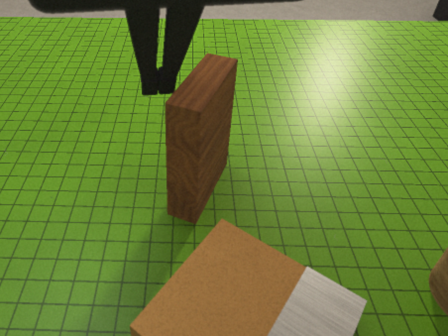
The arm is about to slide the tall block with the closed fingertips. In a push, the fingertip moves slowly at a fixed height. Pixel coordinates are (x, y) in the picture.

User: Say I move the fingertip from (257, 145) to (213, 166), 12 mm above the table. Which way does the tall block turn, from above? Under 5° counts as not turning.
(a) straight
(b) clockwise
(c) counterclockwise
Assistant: c
